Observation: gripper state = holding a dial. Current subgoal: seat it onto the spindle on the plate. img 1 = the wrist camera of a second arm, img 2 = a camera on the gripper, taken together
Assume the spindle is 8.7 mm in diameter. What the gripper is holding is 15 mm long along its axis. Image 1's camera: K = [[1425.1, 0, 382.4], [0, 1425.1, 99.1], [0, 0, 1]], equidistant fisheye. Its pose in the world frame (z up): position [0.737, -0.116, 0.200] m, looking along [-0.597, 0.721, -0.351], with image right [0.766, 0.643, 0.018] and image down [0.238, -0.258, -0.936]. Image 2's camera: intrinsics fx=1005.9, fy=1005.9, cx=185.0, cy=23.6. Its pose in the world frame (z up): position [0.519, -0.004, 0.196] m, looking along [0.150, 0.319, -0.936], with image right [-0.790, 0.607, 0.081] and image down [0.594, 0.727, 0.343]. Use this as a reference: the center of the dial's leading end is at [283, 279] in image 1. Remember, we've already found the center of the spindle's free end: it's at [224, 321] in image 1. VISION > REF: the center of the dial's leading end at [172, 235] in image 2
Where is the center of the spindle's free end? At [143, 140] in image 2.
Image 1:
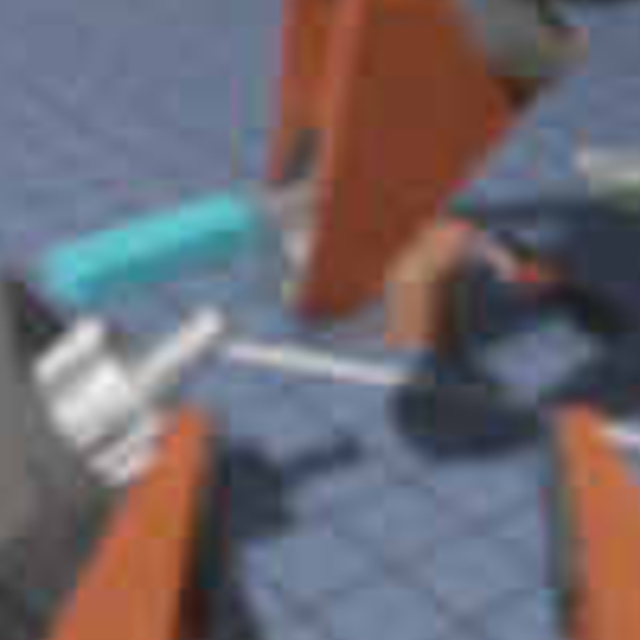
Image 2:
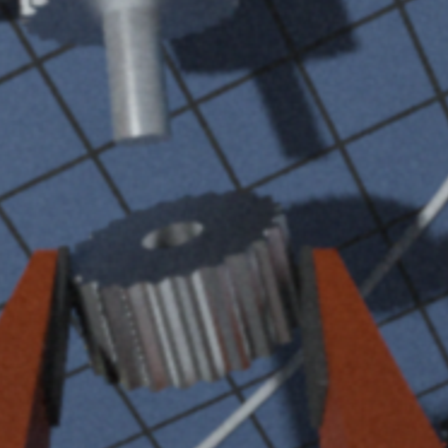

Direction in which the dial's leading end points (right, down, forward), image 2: [-0.25, -0.96, -0.15]

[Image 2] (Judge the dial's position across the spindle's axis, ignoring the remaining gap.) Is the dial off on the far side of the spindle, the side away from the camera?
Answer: Yes

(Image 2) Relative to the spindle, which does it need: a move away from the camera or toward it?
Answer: toward
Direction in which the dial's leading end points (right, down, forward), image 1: [-0.88, 0.33, -0.34]

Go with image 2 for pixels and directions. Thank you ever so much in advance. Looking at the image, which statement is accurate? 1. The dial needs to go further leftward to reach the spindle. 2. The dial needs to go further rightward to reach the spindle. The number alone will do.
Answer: 1
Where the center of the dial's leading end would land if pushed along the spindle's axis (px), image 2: [162, 142]
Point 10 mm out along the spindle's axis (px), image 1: [262, 289]

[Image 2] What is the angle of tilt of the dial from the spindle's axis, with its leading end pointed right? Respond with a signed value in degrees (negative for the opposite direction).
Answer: -9

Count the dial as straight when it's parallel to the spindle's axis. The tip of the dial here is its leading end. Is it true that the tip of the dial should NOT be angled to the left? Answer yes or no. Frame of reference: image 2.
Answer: yes
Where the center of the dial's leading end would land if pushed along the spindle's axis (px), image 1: [230, 323]

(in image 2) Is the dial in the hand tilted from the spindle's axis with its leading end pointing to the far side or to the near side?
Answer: Near side

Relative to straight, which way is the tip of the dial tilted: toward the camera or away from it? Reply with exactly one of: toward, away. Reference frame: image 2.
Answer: toward
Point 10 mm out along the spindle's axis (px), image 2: [149, 207]

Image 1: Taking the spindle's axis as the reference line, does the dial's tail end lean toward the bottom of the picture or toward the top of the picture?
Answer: Down

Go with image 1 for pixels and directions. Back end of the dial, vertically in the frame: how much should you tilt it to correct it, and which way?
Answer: 17°, up
